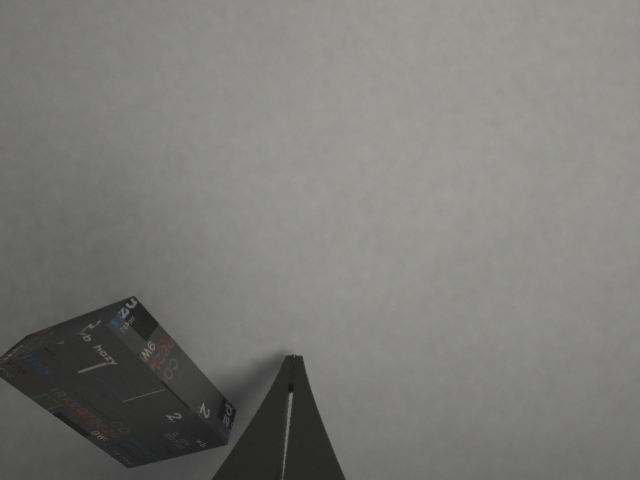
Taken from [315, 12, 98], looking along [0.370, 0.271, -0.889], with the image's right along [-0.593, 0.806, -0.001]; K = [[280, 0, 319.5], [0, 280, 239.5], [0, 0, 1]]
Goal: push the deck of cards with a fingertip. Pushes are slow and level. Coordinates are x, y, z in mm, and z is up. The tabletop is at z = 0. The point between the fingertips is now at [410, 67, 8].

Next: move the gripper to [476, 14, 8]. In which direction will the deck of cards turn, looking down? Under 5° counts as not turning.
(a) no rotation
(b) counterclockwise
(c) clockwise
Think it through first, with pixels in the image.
The push goes from [294, 359] to [133, 389].
In the image, it goes mostly left.
The center of mass is at [130, 392].
The push's line passes through the center of mass.
Pushing left, through the center of mass, slides it with almost no turn.
Answer: a

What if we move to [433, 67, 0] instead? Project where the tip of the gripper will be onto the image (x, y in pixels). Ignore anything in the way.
[270, 371]
